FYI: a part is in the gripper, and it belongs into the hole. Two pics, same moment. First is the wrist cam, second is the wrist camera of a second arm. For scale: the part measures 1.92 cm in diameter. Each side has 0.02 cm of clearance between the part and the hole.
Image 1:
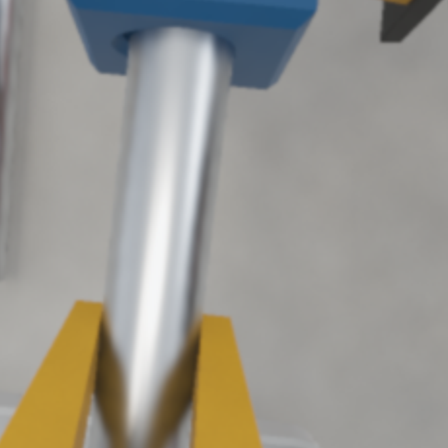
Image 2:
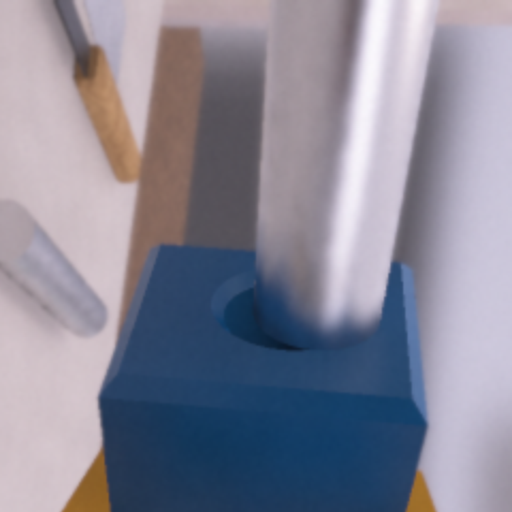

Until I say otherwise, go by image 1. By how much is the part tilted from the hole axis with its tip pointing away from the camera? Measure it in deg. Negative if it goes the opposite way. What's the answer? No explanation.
0.0

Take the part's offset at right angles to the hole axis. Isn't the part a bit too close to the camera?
Yes

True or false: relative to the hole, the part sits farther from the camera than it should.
False
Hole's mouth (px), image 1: x=173, y=50
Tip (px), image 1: x=182, y=45
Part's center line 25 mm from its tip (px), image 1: x=166, y=183
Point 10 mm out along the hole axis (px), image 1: x=167, y=104
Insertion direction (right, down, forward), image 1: [0.11, -0.99, -0.11]
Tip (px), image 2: x=316, y=313
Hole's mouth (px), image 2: x=288, y=306
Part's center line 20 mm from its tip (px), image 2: x=331, y=182
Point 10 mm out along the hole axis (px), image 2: x=293, y=245
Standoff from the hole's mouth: 0.0001 m
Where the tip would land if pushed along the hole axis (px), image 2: x=316, y=314
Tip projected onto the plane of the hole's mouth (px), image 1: x=182, y=44
